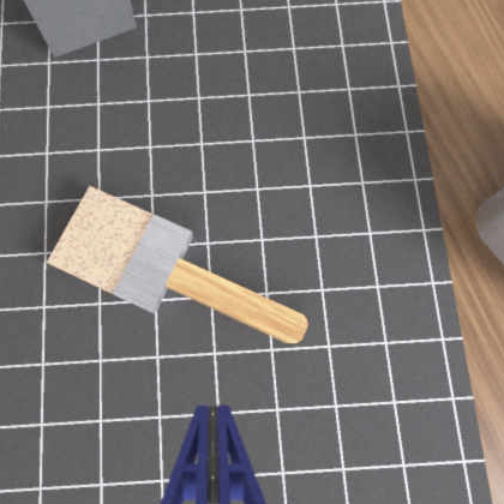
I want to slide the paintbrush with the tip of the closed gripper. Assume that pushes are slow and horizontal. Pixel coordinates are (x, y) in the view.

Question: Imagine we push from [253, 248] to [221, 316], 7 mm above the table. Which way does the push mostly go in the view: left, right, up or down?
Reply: down

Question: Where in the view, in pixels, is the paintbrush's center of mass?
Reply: [160, 267]

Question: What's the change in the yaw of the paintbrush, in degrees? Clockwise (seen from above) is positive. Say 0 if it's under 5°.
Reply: 21
